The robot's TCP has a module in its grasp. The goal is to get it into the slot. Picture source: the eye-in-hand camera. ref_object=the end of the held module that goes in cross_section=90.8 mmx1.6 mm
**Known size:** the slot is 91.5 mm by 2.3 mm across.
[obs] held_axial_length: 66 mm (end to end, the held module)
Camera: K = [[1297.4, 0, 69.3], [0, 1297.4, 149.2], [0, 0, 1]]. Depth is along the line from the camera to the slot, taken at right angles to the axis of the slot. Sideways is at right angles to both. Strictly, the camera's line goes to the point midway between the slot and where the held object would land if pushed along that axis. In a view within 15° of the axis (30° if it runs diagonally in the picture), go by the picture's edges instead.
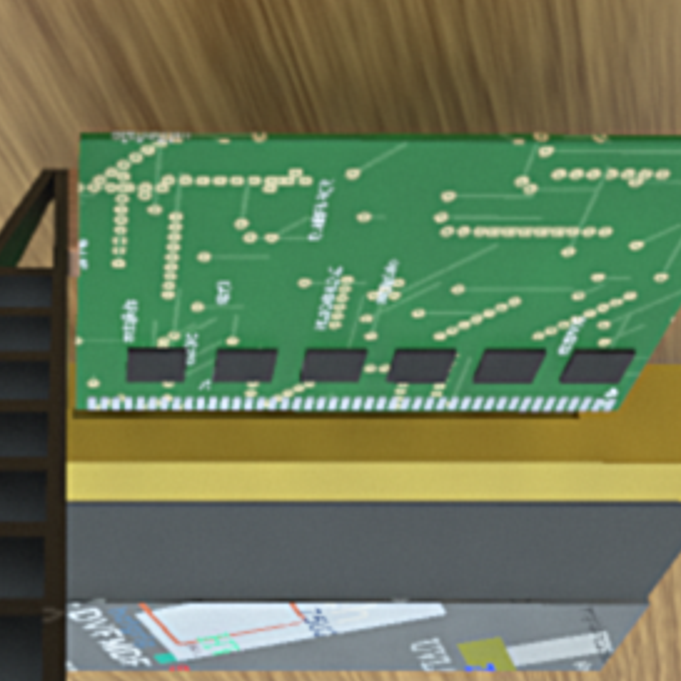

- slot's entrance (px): (325, 413)
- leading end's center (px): (345, 406)
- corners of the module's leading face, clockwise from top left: (88, 401), (601, 402), (604, 411), (88, 409)
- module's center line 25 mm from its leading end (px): (372, 320)
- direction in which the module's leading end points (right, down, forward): [0.00, 0.67, 0.74]
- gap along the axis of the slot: 15 mm
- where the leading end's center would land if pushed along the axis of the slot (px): (332, 453)
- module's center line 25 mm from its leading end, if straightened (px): (371, 317)
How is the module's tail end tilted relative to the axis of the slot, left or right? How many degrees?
1° right
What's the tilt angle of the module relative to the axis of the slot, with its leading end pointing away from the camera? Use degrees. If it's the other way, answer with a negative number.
1
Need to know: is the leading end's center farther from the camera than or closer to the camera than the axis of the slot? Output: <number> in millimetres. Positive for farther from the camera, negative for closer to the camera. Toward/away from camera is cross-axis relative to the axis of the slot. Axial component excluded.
-8
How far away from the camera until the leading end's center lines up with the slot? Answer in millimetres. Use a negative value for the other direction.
8
